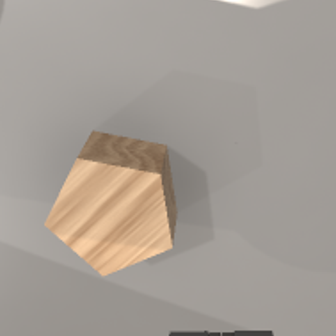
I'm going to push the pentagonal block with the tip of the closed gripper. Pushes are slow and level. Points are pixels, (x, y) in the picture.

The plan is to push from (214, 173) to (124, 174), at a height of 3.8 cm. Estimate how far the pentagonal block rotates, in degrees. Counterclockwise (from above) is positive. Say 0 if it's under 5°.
26
